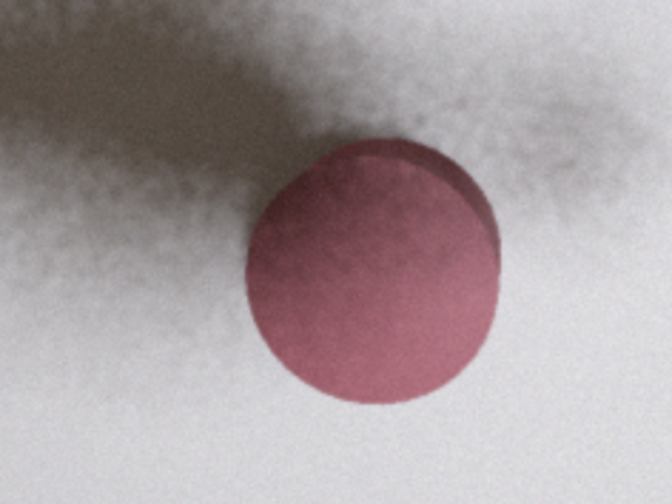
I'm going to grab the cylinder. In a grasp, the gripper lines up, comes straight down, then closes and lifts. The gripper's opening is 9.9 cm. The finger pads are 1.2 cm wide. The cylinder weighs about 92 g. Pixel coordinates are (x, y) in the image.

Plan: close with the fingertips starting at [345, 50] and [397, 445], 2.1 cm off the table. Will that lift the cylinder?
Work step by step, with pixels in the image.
Way in: clear.
The fingers overlap it by 1.5 cm from their tips.
Width at the pads: 5.9 cm
Once gripped, the pads press on it head-on.
Weight: about 92 g
Center of mass: [380, 268], 0.1 cm horizontally from the middle of where it's gripped
The pads can hold that.
Answer: Yes
